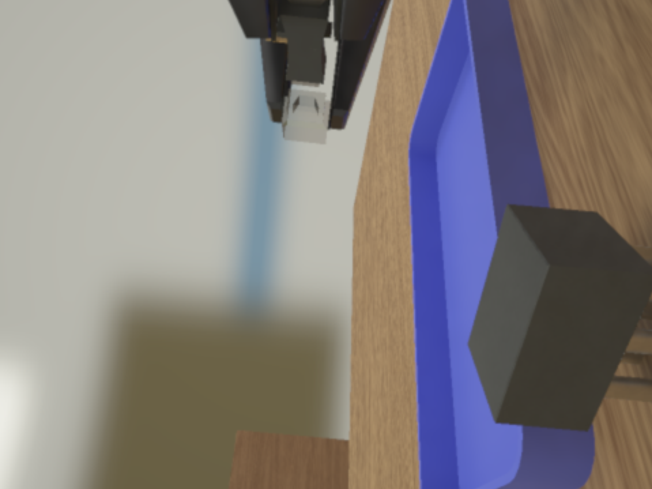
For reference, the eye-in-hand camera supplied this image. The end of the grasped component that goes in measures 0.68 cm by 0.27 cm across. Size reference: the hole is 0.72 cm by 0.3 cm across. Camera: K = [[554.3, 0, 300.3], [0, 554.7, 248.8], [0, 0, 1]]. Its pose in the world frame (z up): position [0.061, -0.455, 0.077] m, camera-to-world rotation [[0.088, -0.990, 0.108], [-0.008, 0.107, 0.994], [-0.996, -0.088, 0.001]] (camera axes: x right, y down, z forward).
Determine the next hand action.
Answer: It's lined up and straight, so guide it straight in.
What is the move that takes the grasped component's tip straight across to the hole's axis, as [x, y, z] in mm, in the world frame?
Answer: [0.0, 0.0, 0.0]
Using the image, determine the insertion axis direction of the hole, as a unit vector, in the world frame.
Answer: [0.00, 1.00, -0.02]
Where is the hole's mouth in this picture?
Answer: (306, 101)
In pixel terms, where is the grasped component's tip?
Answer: (306, 80)
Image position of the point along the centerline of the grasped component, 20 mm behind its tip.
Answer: (306, 41)
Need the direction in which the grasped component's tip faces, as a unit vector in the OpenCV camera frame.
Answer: [0.01, 0.11, 0.99]
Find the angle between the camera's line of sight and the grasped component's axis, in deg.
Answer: 23
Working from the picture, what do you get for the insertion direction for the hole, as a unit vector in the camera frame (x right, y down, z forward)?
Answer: [0.01, 0.11, 0.99]
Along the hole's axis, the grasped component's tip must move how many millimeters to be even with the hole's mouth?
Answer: 13.3 mm
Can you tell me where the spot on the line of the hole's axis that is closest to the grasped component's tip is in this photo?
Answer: (306, 80)
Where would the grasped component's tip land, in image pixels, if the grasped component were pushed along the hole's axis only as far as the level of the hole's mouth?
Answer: (306, 101)
